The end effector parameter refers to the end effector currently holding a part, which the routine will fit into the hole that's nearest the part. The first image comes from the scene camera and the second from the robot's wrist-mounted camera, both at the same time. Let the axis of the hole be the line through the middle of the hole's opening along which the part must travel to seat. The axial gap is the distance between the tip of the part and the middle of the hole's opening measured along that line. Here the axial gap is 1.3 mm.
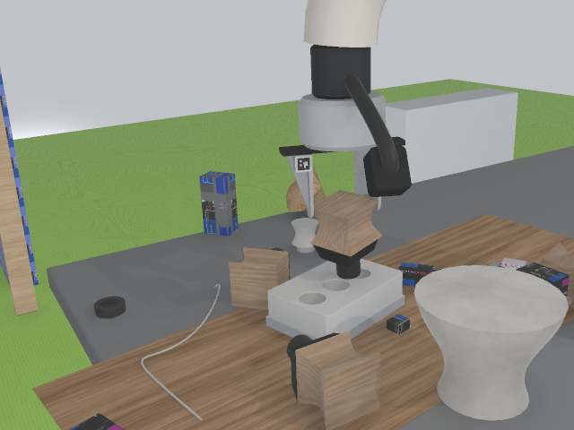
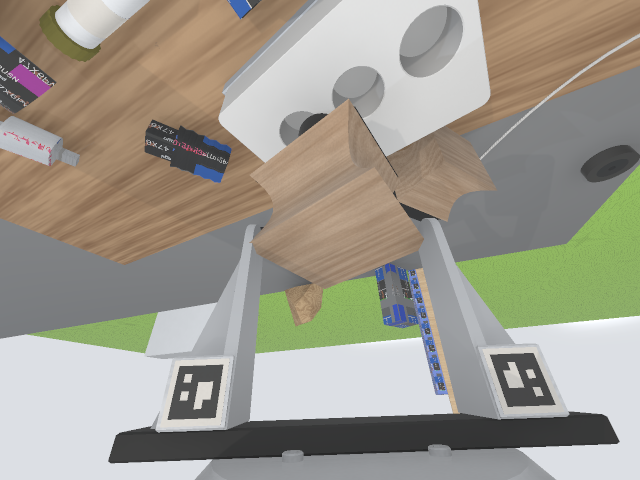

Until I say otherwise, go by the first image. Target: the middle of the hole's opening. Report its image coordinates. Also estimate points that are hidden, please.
(357, 273)
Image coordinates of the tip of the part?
(348, 273)
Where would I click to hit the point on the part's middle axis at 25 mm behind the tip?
(347, 252)
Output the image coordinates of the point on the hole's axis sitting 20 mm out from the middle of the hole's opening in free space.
(357, 255)
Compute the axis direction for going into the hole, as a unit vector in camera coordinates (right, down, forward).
[0.04, 0.95, 0.32]
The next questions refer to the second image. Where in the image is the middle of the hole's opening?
(302, 134)
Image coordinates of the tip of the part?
(320, 133)
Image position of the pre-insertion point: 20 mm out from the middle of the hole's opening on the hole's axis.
(302, 156)
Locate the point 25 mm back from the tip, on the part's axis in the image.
(325, 159)
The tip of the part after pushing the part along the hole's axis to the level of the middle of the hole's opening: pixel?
(320, 132)
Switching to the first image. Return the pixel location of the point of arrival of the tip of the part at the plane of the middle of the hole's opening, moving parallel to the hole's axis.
(348, 274)
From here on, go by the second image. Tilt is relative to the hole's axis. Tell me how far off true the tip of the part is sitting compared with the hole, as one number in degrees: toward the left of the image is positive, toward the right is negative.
4°
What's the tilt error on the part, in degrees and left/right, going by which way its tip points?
4° left
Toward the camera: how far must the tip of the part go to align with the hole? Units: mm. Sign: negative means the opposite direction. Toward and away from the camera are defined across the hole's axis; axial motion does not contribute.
-1.0
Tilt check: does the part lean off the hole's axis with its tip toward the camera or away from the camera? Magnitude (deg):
away, 4°
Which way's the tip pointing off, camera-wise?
Away from the camera.
